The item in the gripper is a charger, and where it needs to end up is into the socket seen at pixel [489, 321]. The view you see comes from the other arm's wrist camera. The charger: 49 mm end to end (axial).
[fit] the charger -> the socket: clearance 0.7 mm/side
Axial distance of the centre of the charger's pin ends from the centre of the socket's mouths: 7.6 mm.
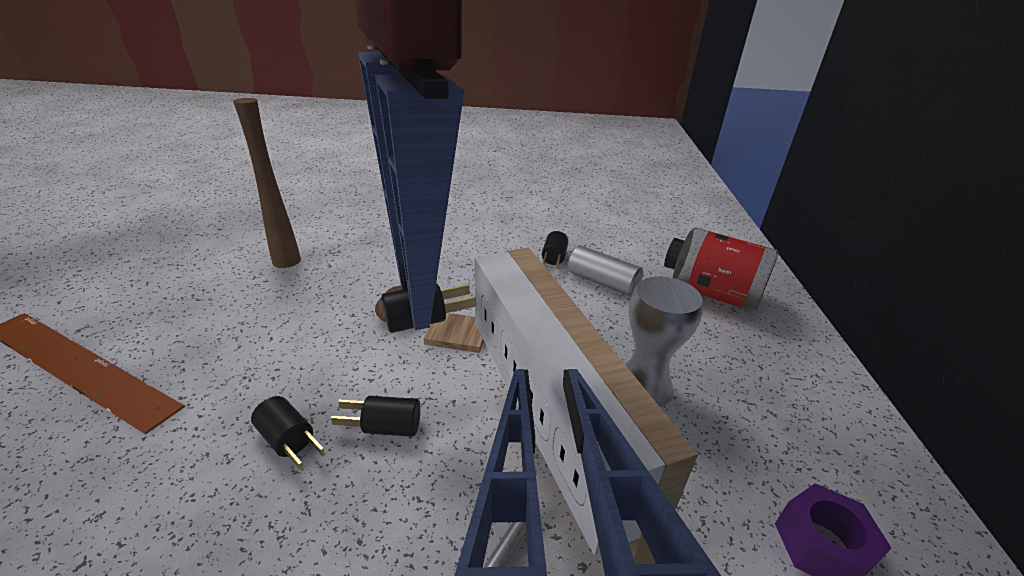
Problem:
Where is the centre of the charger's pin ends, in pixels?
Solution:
[472, 295]

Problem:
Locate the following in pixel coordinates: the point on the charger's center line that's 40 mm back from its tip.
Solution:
[402, 310]

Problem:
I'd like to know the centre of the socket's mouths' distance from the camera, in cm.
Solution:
28.4 cm

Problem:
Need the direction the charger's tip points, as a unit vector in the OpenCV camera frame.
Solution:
[0.94, -0.20, 0.29]

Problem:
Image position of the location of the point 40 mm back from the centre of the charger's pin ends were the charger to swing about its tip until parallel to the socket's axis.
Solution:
[402, 308]

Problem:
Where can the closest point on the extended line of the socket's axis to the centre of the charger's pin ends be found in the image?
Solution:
[476, 323]

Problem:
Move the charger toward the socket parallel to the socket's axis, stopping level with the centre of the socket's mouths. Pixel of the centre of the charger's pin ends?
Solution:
[485, 292]

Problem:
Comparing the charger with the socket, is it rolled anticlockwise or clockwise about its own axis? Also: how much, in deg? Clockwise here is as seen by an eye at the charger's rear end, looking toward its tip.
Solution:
0°

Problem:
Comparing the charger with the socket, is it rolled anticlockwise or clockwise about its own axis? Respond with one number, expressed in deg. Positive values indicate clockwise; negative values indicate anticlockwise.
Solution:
0

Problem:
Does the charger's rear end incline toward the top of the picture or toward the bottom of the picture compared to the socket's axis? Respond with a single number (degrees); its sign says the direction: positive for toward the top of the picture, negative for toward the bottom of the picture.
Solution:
-1

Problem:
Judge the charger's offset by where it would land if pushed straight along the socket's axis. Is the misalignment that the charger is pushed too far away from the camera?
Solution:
No

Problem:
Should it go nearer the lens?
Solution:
No
